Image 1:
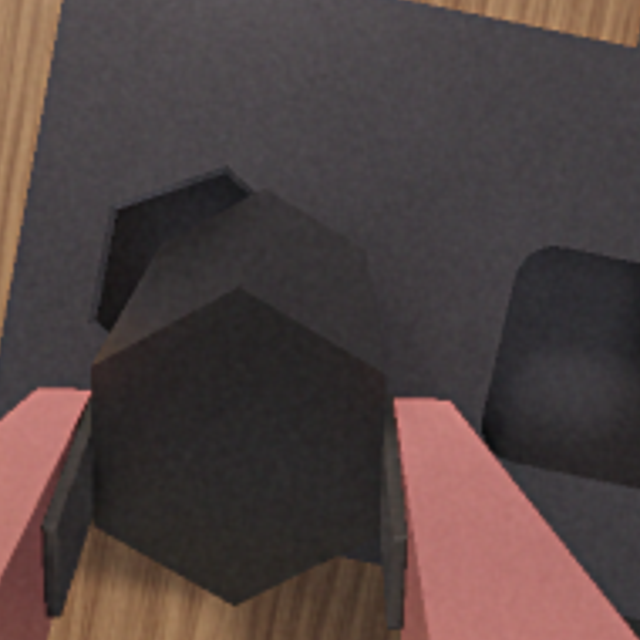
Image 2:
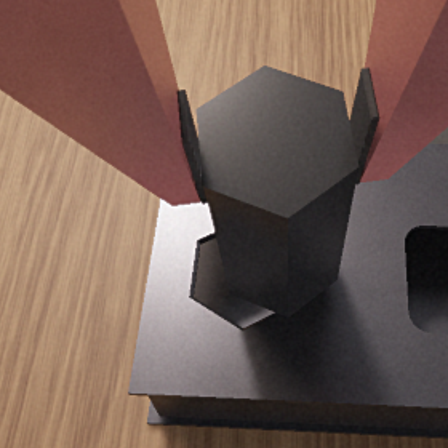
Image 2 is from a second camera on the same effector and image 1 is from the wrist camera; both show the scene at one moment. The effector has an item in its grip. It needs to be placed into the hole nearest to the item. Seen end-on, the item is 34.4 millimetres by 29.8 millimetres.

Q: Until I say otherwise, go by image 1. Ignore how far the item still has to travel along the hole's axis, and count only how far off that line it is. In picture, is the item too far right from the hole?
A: Yes
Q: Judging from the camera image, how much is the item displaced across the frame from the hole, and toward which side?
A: 9.4 mm toward the right
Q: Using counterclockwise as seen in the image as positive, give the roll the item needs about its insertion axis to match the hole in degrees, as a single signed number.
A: -10
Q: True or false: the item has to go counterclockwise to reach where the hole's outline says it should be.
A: False.
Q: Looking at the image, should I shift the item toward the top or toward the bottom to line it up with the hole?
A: Shift it toward the top of the image.
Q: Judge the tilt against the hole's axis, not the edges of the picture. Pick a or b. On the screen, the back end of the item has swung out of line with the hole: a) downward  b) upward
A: a
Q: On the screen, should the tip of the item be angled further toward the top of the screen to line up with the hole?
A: No
